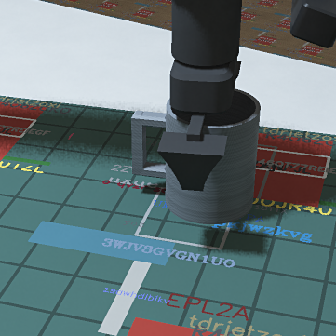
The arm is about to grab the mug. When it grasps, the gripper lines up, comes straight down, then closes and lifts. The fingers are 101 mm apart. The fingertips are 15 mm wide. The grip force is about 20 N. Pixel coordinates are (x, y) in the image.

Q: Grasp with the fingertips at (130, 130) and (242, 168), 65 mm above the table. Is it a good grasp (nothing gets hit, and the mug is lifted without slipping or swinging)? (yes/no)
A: no
